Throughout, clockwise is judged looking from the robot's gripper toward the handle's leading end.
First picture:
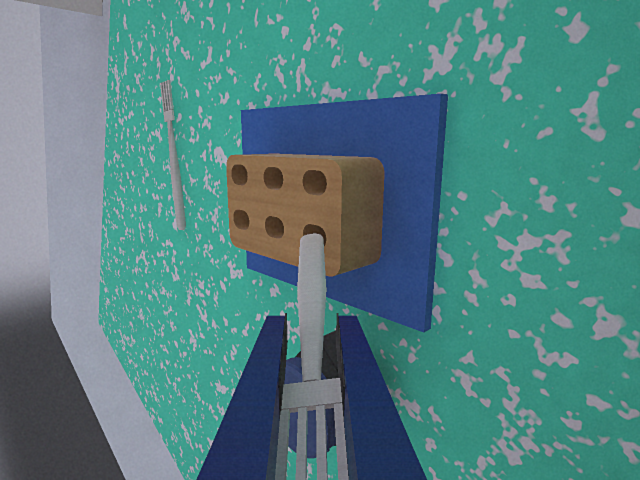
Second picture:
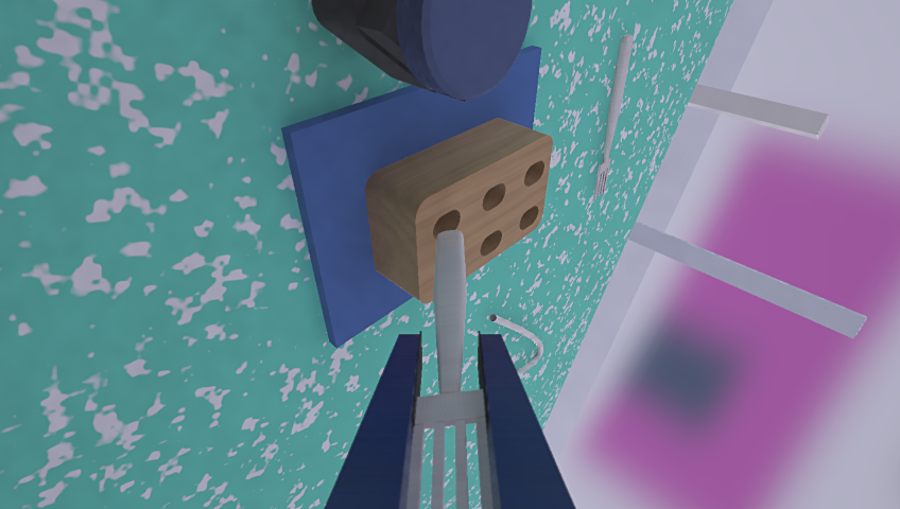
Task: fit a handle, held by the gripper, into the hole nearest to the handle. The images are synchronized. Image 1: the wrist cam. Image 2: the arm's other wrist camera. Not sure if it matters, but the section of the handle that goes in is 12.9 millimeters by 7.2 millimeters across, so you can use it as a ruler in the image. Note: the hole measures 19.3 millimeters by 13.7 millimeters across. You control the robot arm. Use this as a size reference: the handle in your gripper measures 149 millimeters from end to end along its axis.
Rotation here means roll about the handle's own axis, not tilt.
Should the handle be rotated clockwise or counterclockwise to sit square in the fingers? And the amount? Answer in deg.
Clockwise, 8.8 degrees

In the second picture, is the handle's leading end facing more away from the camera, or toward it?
Away
